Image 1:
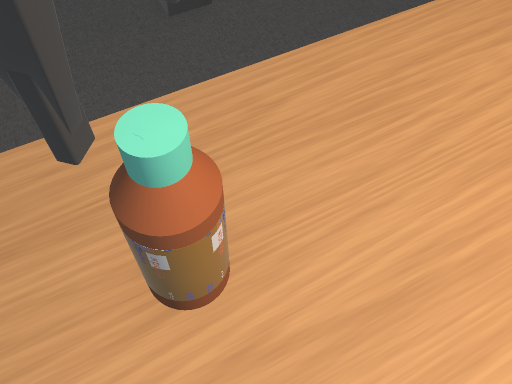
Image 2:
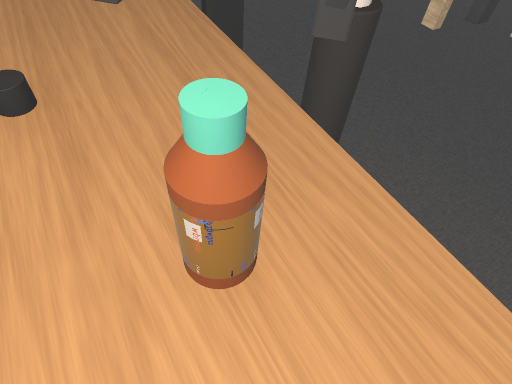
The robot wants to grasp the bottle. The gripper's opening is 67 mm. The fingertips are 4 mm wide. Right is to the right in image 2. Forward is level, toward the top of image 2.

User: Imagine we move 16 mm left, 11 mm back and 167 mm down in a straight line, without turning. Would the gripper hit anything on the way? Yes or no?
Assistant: Yes
